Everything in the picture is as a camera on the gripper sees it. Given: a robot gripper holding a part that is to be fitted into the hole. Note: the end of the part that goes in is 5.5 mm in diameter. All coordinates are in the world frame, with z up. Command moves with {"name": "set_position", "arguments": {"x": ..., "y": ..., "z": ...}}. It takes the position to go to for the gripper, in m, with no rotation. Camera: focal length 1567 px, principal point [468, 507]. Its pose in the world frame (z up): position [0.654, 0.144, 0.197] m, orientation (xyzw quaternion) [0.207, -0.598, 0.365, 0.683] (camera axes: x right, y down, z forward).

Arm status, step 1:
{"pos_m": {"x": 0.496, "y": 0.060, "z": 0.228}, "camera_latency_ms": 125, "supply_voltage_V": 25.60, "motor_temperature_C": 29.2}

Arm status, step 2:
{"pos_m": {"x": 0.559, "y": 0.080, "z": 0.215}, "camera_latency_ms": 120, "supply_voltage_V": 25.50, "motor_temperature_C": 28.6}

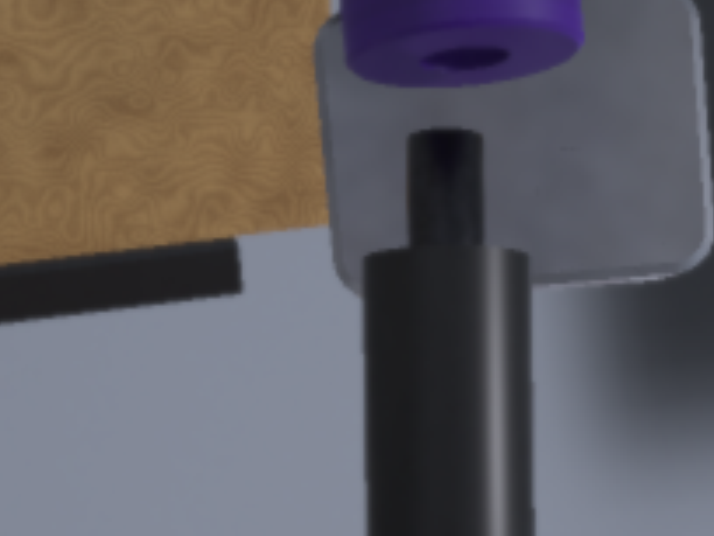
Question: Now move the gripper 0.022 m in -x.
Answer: {"name": "set_position", "arguments": {"x": 0.537, "y": 0.080, "z": 0.215}}
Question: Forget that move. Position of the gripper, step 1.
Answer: {"x": 0.496, "y": 0.060, "z": 0.228}
